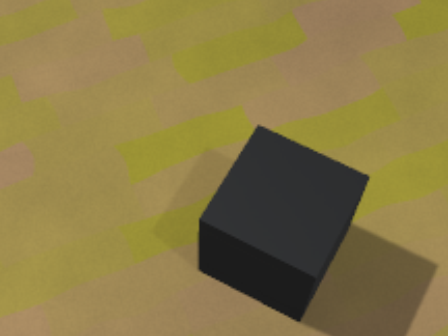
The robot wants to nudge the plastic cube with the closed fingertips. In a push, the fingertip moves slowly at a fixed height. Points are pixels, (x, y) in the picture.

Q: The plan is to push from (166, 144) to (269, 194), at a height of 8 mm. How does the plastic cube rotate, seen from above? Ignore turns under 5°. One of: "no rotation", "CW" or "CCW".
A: CW
